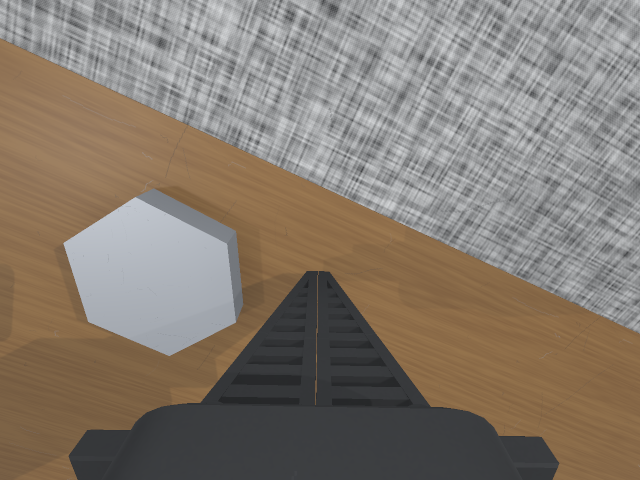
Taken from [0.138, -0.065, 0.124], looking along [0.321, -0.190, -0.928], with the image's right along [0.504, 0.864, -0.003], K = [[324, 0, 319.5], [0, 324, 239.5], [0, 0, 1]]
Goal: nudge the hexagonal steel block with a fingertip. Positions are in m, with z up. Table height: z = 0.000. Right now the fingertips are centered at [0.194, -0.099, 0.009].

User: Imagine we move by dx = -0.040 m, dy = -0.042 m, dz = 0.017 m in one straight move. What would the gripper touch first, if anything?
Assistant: Nothing

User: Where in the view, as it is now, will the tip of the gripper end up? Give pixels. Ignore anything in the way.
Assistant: [152, 273]
